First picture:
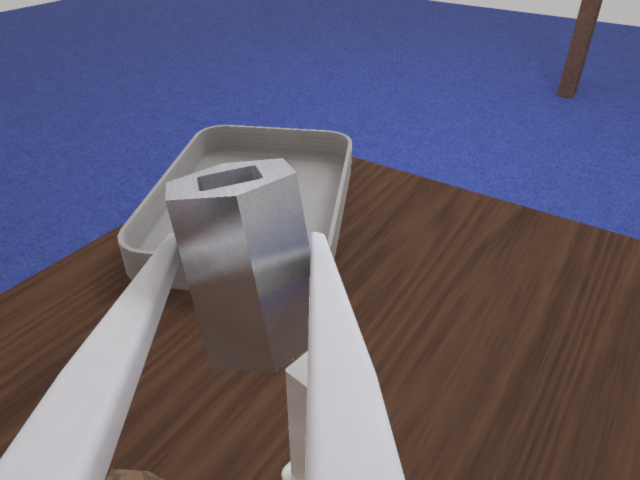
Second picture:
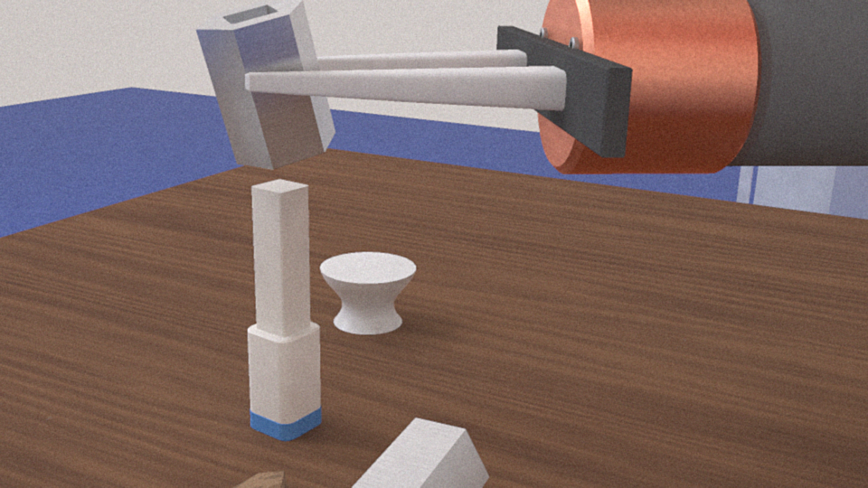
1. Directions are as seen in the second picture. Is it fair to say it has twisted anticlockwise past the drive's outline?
No

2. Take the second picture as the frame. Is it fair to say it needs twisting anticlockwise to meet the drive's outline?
Yes

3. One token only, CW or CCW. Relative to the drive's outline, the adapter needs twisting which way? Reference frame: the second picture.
CCW

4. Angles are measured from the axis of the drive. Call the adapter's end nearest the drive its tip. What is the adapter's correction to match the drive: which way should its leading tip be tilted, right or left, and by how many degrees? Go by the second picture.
Left, 13.3 degrees

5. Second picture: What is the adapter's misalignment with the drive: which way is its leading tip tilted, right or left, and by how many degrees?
Right, 13.3 degrees

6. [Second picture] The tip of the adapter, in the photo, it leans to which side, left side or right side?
right

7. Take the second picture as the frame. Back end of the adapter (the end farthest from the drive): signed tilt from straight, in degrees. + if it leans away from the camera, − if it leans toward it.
-8.4°

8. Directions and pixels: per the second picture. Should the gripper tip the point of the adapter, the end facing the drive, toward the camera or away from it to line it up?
Toward the camera

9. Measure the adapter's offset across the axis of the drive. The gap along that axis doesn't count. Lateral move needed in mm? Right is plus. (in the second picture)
-2.4 mm

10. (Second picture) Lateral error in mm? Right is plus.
2.4 mm

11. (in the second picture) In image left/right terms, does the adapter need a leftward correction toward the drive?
Yes

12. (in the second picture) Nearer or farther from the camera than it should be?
nearer

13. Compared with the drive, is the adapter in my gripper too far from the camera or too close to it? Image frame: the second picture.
It's too close to the camera.

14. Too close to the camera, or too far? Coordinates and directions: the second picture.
Too close.
